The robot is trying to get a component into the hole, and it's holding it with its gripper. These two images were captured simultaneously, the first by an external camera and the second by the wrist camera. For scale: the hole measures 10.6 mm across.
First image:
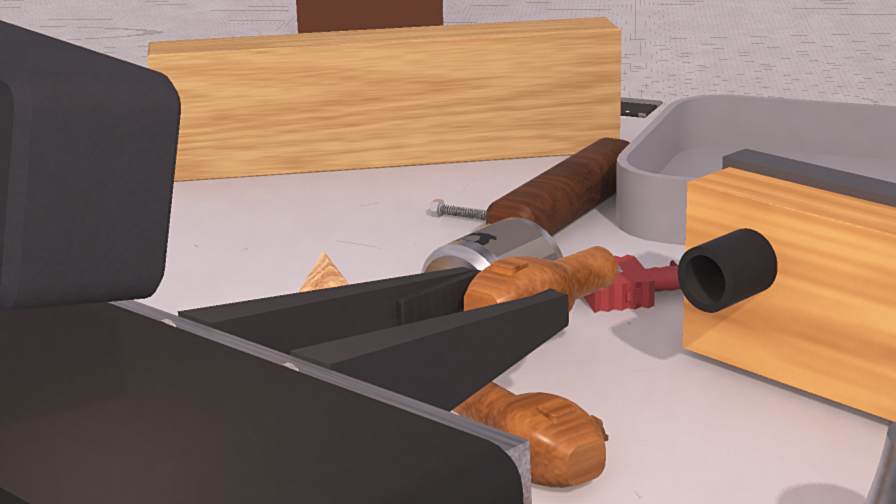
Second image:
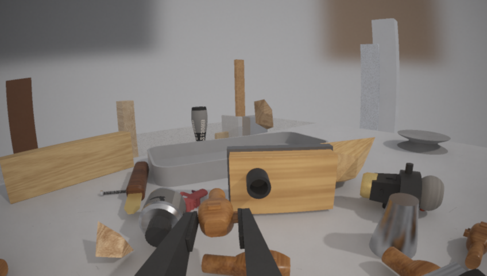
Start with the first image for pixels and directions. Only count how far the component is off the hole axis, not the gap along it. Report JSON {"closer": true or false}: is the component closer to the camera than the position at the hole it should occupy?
{"closer": false}

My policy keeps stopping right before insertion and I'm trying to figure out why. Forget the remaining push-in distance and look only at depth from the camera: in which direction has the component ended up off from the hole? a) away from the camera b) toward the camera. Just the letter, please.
a

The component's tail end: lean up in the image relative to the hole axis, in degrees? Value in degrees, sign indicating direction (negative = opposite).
0

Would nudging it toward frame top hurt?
Yes

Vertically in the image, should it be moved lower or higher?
Lower

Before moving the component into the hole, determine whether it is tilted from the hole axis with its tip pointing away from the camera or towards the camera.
away

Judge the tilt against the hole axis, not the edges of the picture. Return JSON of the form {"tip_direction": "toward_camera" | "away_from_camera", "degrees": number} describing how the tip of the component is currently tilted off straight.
{"tip_direction": "away_from_camera", "degrees": 5}
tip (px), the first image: (601, 266)
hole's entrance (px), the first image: (704, 279)
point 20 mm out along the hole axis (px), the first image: (642, 306)
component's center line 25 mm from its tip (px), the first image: (527, 294)
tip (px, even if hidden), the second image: (217, 195)
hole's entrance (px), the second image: (259, 187)
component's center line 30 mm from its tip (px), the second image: (216, 219)
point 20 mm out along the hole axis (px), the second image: (261, 203)
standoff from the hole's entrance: 5.0 mm
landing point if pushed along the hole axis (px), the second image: (217, 191)
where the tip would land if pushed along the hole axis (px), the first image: (616, 260)
